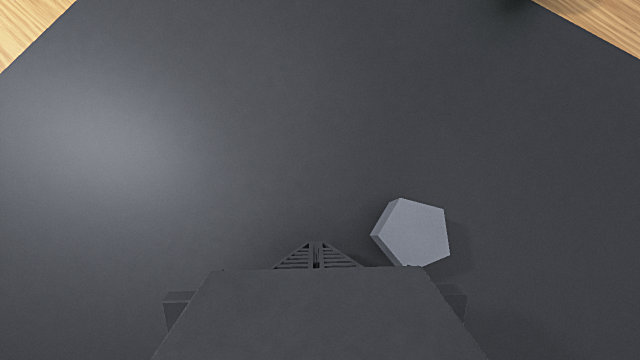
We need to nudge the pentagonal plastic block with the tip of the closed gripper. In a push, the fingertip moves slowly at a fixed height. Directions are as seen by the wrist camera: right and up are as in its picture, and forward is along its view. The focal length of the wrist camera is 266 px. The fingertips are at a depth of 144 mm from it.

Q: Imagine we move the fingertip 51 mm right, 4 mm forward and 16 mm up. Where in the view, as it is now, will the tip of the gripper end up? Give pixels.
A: [407, 223]

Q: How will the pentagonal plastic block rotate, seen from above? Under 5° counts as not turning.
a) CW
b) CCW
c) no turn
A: a
